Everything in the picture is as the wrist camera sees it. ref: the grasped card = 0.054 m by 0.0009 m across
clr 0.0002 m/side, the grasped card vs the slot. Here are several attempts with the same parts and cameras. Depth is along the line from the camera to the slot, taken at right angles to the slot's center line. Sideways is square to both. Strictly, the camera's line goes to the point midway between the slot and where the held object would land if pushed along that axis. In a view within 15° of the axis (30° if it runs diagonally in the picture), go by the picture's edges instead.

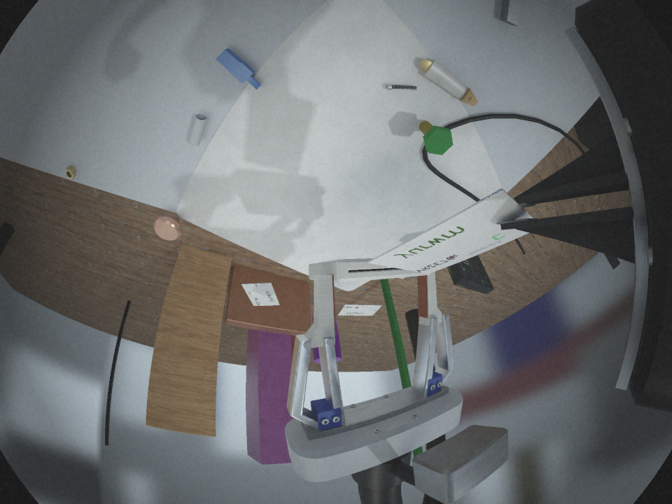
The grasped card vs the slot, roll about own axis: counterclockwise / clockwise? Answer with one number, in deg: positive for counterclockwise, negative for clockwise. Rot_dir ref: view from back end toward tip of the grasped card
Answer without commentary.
-9
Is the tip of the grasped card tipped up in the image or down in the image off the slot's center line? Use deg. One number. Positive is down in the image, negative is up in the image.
14
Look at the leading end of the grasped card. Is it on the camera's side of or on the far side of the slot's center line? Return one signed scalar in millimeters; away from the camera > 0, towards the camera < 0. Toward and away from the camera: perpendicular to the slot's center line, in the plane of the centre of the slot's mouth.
4.9
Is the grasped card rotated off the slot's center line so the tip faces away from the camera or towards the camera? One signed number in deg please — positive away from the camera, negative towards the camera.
-9
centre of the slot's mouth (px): (385, 269)
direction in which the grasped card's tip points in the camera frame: [-0.47, 0.33, 0.82]

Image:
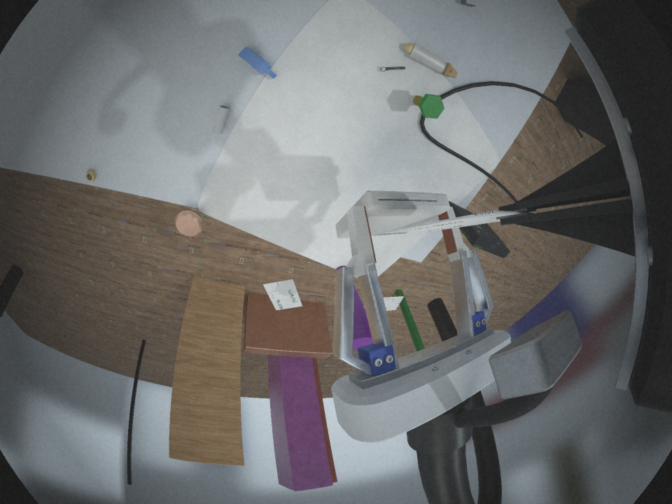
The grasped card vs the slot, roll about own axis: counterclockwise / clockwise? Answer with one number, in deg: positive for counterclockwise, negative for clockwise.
0
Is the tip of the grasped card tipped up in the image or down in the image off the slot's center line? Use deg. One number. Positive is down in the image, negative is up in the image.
-11
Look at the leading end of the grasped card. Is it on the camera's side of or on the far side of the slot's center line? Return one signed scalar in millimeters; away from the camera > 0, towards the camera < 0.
-16.3
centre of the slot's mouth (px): (410, 199)
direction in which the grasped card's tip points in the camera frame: [-0.32, 0.02, 0.95]

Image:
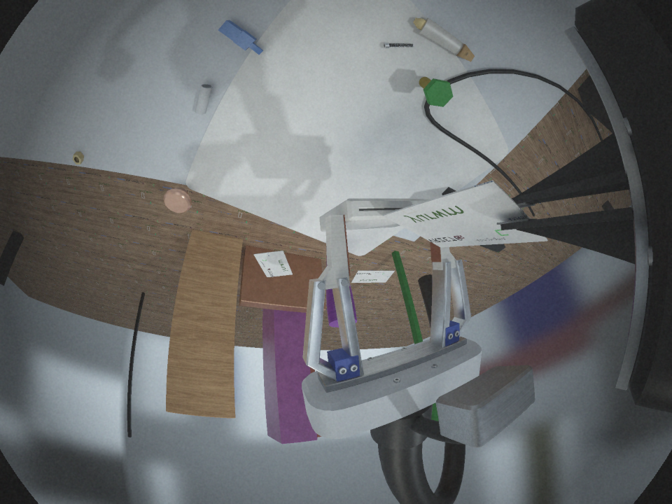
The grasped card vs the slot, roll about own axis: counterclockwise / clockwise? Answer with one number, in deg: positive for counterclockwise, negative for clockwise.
-27
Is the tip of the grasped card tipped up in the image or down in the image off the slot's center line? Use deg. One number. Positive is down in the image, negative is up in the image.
0
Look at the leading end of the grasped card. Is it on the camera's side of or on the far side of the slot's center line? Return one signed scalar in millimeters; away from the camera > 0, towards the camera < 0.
8.9
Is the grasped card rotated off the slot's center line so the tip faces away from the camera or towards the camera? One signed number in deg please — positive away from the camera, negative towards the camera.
0
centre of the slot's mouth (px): (395, 208)
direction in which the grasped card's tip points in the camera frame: [-0.31, 0.02, 0.95]

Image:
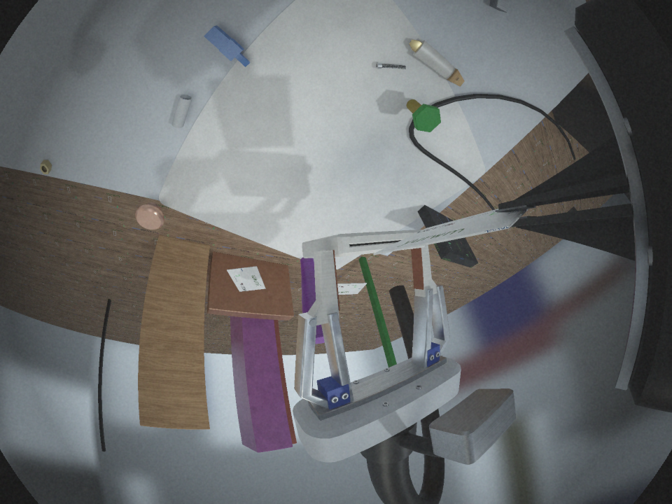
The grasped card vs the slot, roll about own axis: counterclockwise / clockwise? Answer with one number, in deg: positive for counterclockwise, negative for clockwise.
15
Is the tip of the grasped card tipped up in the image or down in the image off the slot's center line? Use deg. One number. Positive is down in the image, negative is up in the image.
5
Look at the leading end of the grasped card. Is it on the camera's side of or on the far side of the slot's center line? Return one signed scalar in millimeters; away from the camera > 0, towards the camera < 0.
7.7
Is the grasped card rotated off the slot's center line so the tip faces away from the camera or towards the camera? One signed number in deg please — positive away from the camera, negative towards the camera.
0
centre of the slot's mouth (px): (384, 242)
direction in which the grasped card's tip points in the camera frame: [-0.43, 0.12, 0.89]

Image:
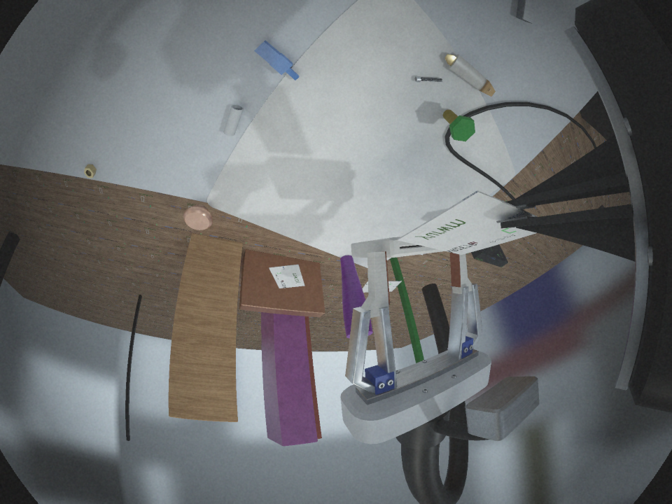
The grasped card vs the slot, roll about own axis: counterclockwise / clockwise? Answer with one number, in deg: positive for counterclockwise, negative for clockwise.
-17
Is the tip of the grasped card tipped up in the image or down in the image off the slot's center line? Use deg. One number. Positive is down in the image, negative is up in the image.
9
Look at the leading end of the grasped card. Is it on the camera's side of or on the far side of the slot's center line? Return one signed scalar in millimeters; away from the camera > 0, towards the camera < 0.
-8.3
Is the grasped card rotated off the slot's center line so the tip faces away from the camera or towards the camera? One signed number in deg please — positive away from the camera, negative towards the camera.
12
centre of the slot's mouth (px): (428, 244)
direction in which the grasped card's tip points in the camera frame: [-0.12, 0.16, 0.98]

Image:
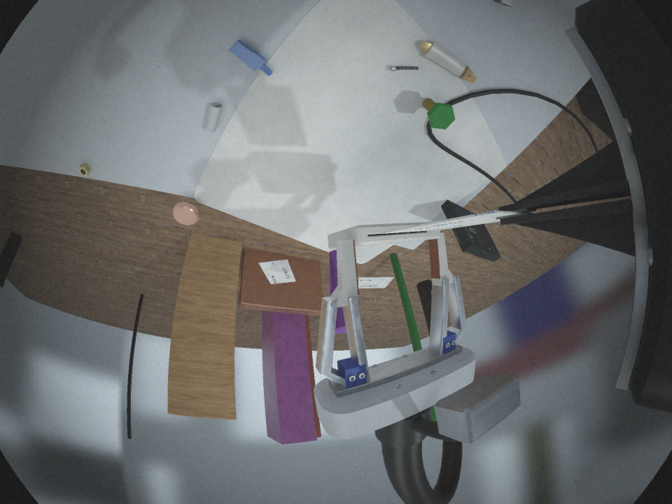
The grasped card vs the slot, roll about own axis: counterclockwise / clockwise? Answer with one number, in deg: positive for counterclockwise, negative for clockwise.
0
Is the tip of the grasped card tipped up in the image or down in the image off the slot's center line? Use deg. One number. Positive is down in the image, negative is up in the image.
0
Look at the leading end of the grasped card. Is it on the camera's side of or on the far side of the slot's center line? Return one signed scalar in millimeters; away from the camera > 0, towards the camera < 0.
0.0
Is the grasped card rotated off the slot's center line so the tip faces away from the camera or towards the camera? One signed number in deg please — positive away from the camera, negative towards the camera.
0
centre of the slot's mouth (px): (400, 233)
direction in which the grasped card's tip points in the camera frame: [-0.32, 0.02, 0.95]

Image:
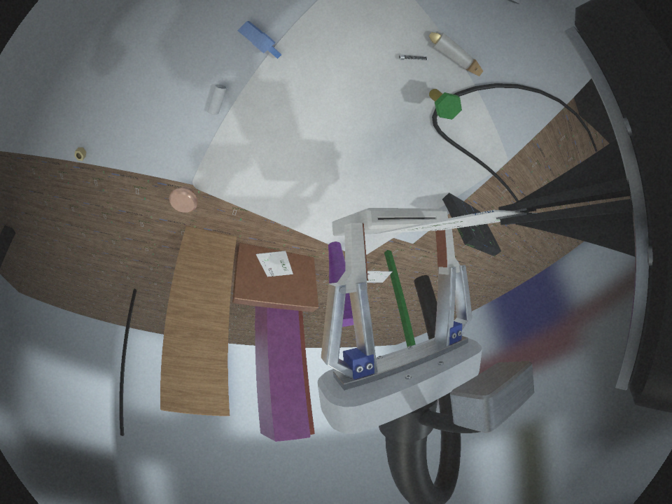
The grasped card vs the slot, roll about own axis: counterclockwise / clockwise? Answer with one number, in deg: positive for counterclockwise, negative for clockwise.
0
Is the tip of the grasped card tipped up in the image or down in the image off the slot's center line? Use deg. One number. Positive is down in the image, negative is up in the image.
1
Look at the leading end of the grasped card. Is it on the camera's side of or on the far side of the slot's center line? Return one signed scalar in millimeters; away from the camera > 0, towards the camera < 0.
-5.9
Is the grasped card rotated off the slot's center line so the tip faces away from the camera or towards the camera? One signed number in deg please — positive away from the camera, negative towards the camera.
1
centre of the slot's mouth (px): (409, 218)
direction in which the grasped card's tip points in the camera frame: [-0.32, 0.02, 0.95]

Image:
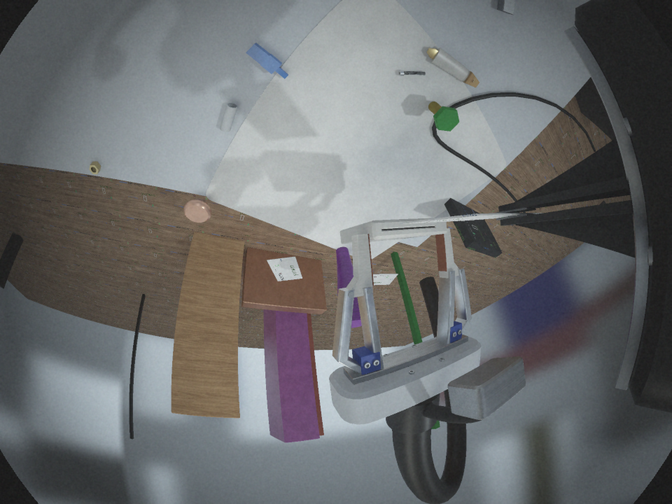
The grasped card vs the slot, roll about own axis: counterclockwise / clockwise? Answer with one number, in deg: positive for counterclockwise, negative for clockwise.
0
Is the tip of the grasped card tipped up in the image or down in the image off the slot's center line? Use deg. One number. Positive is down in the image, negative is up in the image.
-3
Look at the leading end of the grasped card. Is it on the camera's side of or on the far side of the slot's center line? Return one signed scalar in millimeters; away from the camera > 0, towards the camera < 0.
2.4
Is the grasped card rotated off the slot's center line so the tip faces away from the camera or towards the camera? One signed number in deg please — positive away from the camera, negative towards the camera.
15
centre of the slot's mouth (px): (410, 228)
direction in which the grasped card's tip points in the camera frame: [-0.09, -0.07, 0.99]
